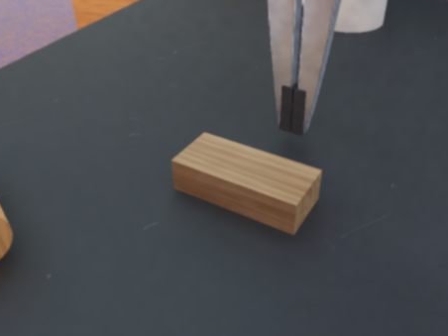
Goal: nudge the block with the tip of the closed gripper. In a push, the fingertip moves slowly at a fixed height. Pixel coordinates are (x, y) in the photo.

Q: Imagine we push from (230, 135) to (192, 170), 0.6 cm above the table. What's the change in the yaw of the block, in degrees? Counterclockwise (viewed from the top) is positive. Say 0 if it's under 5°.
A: 29
